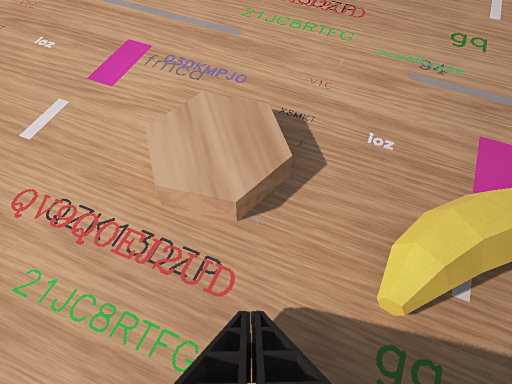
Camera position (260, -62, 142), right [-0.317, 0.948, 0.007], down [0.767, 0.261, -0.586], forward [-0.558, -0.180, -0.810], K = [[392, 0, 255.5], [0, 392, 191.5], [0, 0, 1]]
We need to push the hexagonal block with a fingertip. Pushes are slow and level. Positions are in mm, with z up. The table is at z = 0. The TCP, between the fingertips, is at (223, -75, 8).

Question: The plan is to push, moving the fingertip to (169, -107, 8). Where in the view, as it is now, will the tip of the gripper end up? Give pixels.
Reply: (221, 184)

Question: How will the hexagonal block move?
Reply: It slides along with almost no turn.
